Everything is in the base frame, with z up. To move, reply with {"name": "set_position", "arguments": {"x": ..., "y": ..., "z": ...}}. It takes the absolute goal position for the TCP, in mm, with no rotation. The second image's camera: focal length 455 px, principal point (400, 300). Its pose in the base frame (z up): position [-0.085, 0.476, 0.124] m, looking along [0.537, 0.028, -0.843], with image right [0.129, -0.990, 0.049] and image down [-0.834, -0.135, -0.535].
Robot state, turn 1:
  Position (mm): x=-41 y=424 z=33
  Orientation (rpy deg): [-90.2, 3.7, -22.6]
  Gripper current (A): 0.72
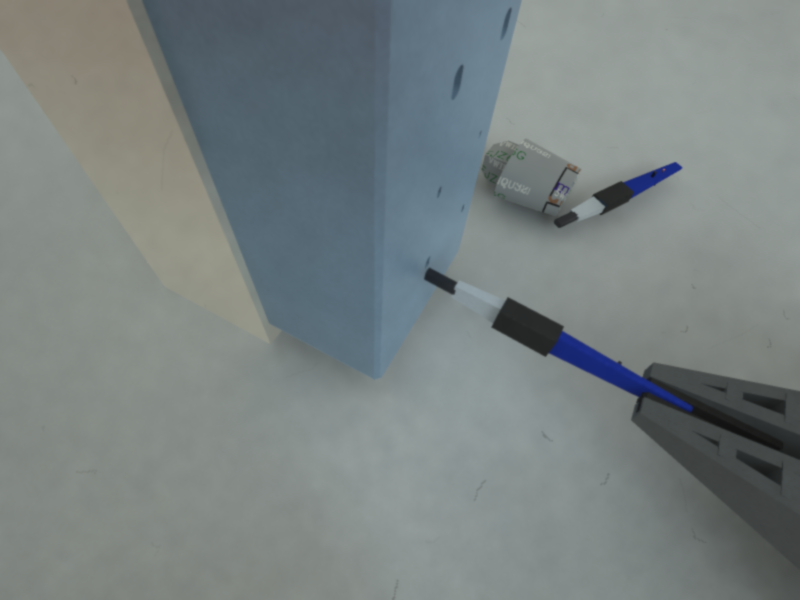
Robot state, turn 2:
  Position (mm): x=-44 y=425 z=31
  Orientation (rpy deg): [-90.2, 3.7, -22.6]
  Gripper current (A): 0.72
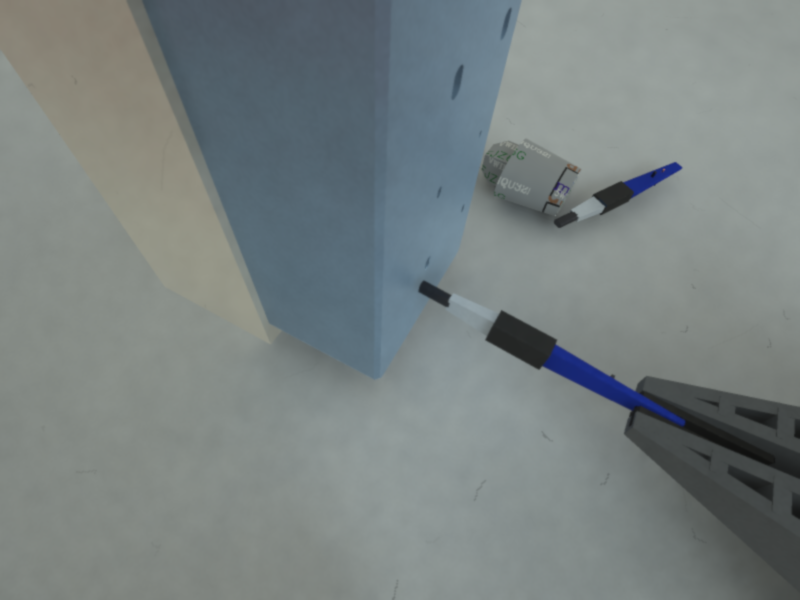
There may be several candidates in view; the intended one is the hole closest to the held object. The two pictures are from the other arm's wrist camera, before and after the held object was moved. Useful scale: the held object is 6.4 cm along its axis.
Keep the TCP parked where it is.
{"name": "set_position", "arguments": {"x": -44, "y": 425, "z": 31}}

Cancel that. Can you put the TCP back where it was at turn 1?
{"name": "set_position", "arguments": {"x": -41, "y": 424, "z": 33}}
